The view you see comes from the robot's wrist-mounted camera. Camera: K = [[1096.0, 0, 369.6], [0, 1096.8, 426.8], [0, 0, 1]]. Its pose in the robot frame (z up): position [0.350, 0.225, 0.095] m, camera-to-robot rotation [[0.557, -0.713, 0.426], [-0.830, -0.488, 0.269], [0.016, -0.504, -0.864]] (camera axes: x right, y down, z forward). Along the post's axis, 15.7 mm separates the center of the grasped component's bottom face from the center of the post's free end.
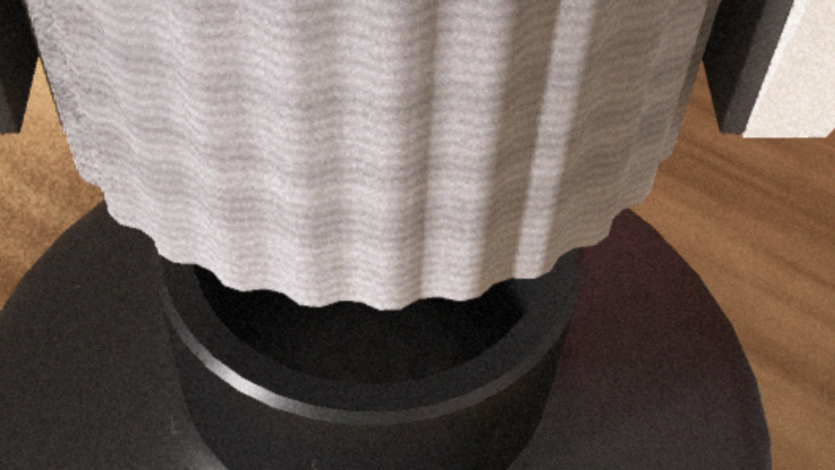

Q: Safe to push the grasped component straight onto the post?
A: Yes. It's lined up and straight, so guide it straight on.

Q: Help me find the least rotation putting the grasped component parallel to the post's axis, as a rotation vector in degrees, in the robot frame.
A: [2, -1, 0]

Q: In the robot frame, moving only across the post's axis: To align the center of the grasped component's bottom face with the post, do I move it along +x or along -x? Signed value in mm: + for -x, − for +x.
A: -0.1

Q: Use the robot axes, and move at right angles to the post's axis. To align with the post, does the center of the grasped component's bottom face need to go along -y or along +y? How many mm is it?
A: -y, 0.1 mm

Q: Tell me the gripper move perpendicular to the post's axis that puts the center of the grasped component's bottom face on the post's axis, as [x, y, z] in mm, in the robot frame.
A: [0.1, -0.1, 0.0]

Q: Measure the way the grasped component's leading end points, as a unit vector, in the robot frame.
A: [-0.02, -0.03, -1.00]
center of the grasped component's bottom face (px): (370, 65)
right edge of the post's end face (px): (576, 238)
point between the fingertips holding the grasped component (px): (370, 40)
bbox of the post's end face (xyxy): [160, 87, 575, 411]
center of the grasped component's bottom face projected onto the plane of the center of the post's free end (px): (367, 233)
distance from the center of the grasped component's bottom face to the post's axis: 0.2 mm
